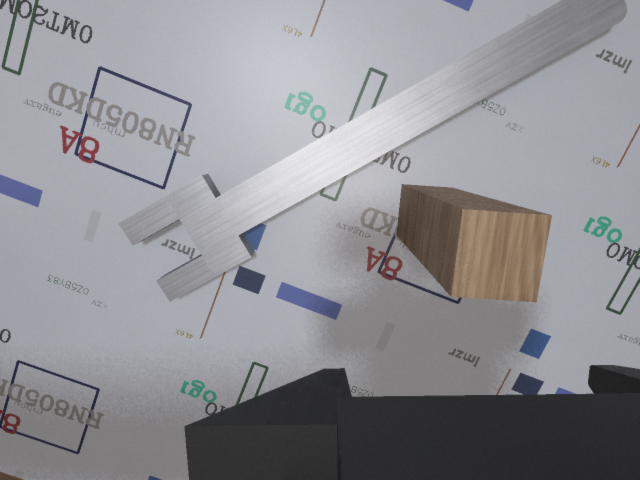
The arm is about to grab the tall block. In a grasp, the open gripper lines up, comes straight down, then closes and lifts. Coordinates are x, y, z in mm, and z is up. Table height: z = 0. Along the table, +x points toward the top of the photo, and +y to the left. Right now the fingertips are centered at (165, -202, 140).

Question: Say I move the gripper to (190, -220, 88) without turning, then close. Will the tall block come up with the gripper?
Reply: Yes
